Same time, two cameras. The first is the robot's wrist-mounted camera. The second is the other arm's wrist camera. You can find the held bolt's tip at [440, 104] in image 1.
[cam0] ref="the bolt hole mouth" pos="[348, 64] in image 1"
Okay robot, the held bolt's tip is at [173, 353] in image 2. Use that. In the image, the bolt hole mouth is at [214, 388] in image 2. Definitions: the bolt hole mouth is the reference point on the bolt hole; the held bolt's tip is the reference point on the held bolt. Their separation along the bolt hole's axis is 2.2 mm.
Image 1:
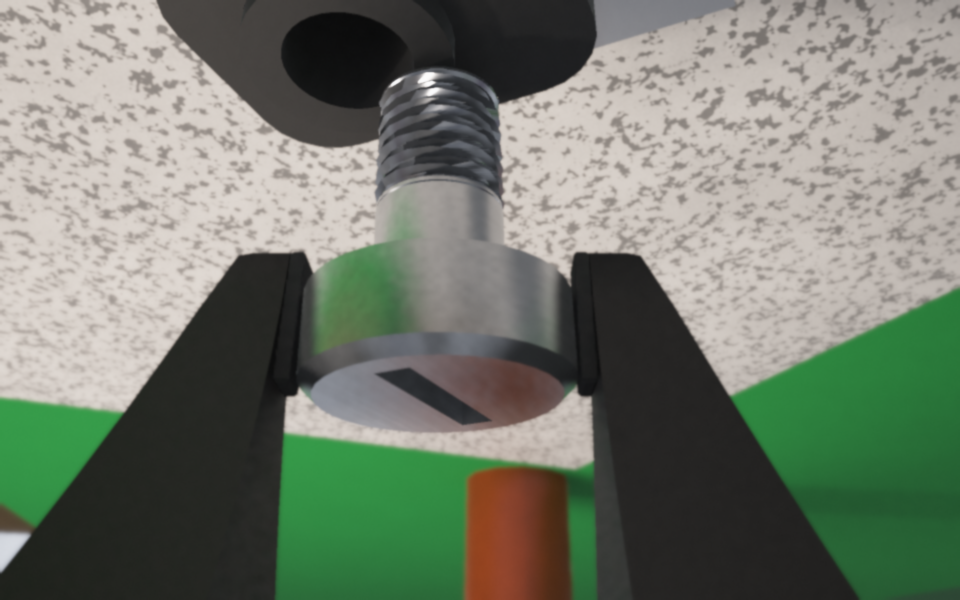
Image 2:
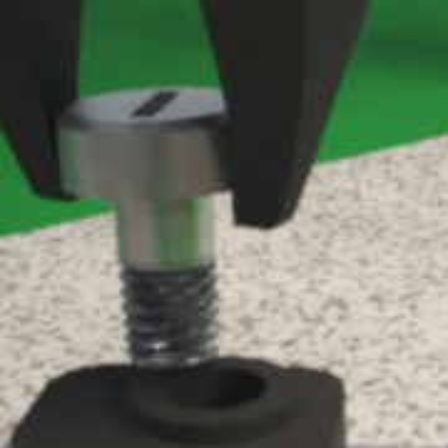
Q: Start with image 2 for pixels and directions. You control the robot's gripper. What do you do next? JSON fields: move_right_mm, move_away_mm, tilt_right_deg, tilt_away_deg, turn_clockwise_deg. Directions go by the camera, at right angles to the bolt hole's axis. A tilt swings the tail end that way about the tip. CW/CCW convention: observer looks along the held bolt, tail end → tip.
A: {"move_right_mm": 7.5, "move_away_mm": -13.8, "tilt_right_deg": 0, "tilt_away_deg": -3, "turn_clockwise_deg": 0}
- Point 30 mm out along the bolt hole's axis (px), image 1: [329, 224]
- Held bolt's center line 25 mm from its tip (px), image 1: [439, 237]
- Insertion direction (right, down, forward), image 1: [0.00, -0.88, 0.47]
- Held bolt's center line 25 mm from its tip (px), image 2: [165, 232]
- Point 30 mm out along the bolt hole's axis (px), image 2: [204, 239]
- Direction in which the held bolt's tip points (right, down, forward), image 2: [0.05, 0.93, 0.36]
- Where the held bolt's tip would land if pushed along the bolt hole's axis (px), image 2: [174, 364]
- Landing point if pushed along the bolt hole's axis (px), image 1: [440, 94]
